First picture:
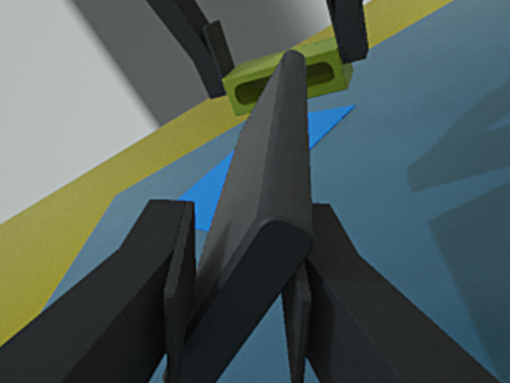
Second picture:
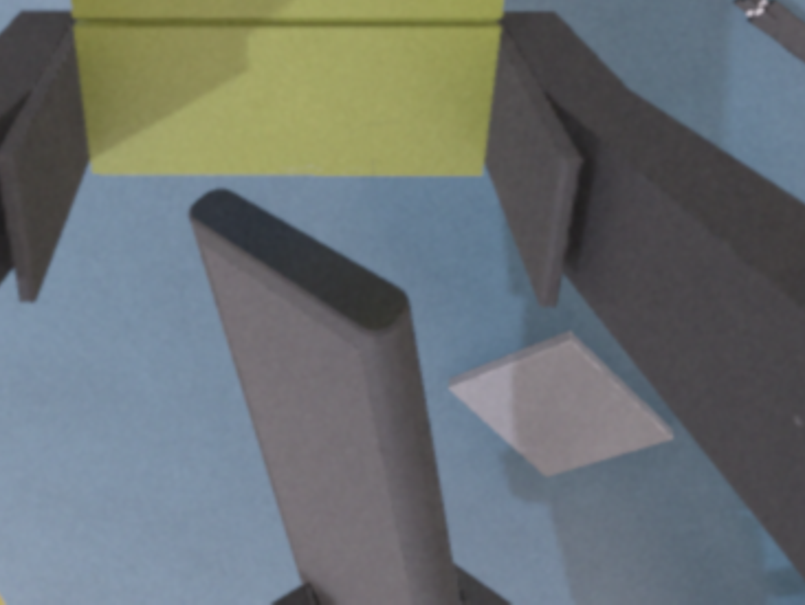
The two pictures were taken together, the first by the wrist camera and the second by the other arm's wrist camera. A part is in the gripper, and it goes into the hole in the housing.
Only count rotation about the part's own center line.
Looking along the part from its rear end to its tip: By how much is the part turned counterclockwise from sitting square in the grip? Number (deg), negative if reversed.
-26
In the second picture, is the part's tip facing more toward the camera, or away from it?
toward
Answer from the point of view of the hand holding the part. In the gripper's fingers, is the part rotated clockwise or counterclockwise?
clockwise
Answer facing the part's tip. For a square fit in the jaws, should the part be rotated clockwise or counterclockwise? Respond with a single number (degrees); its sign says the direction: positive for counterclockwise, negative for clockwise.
-26
